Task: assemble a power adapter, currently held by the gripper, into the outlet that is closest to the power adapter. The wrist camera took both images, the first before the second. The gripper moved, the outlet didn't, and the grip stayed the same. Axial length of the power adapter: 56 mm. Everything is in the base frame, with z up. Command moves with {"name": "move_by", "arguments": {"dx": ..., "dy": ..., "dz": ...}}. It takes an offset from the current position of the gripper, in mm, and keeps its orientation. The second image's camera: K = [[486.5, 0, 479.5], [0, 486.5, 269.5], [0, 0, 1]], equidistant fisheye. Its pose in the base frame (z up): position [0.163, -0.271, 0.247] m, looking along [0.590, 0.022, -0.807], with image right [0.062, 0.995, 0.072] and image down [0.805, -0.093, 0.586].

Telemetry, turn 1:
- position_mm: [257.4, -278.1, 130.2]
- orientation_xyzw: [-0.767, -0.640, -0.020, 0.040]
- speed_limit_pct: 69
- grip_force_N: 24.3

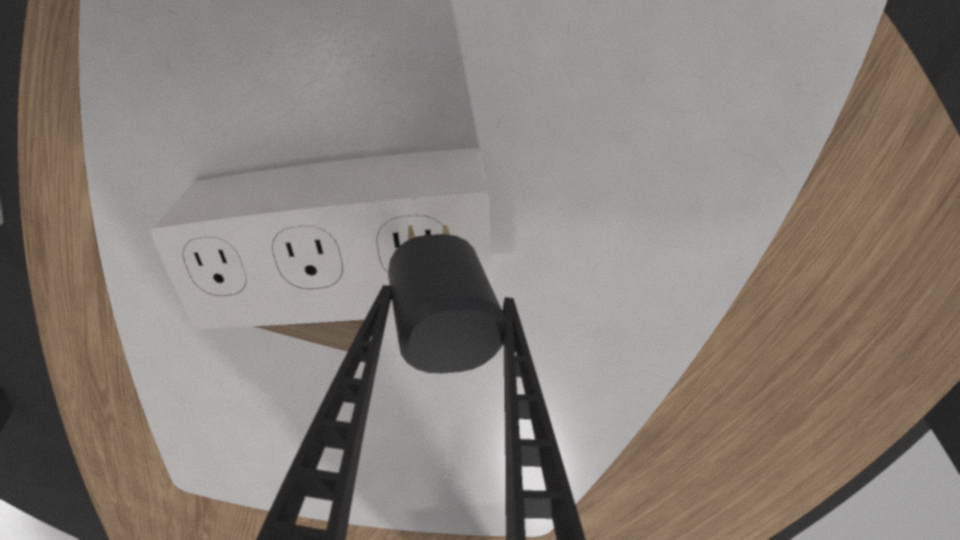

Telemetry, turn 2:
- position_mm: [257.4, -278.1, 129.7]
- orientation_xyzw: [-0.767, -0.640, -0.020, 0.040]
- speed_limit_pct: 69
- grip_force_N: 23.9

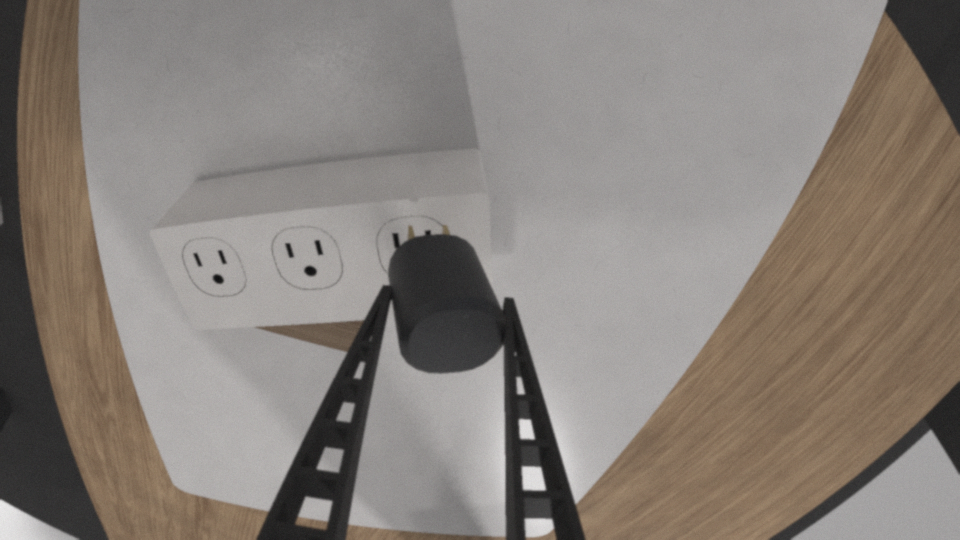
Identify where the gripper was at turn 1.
[257.4, -278.1, 130.2]
